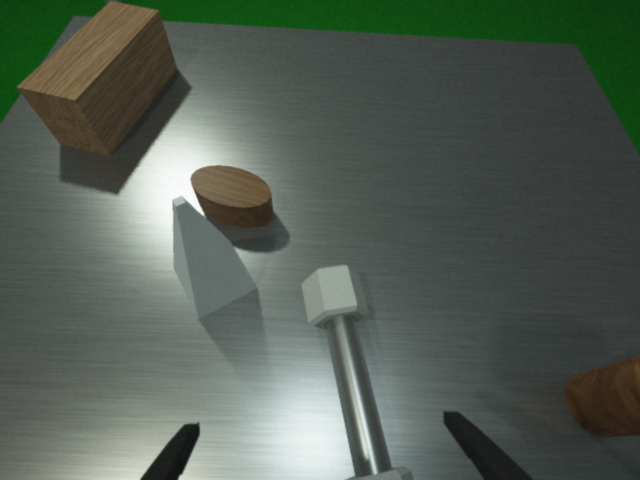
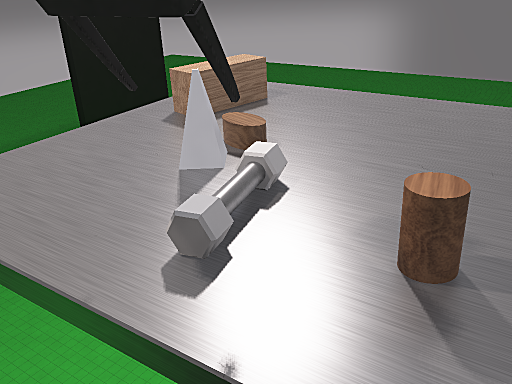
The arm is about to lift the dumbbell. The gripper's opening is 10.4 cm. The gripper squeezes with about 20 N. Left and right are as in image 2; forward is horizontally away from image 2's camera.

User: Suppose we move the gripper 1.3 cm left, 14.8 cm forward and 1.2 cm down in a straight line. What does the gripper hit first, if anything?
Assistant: Nothing
